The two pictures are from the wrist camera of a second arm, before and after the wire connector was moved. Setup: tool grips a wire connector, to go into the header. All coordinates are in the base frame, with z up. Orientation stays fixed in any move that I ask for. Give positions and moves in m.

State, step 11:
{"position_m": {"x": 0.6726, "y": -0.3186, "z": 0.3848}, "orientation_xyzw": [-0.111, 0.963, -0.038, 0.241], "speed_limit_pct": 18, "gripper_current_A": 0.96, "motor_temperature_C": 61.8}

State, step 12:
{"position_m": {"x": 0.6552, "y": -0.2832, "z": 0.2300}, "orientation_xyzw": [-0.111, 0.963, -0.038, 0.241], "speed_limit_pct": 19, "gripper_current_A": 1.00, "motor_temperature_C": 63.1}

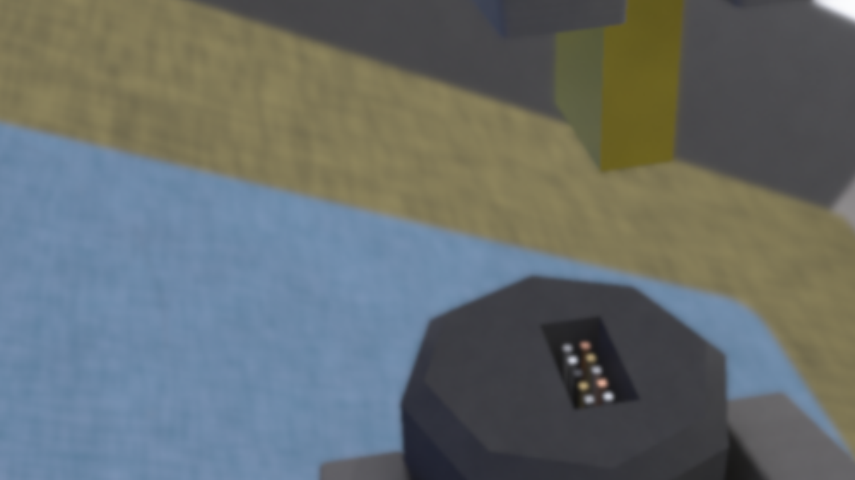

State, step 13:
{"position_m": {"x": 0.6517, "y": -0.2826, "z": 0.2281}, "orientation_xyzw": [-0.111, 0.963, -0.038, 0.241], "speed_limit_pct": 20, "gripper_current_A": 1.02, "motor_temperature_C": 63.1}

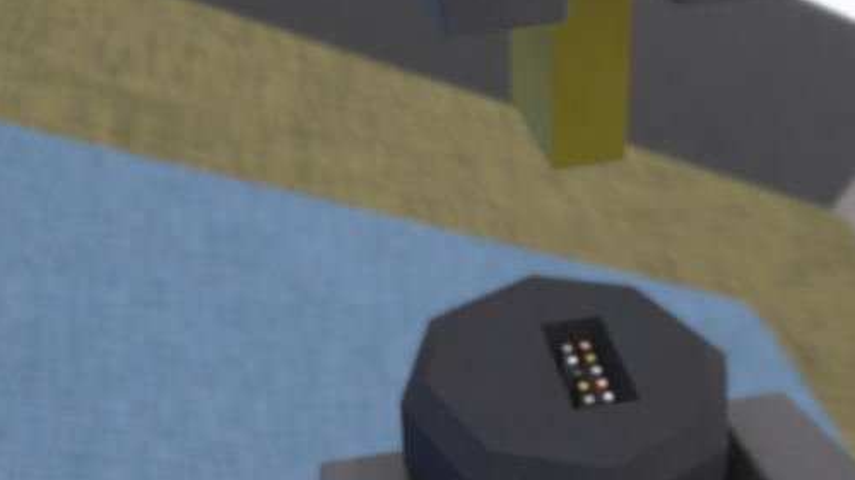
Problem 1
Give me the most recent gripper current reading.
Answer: 1.02 A

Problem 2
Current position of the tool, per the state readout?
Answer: {"x": 0.6517, "y": -0.2826, "z": 0.2281}

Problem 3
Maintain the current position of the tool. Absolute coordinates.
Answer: {"x": 0.6517, "y": -0.2826, "z": 0.2281}
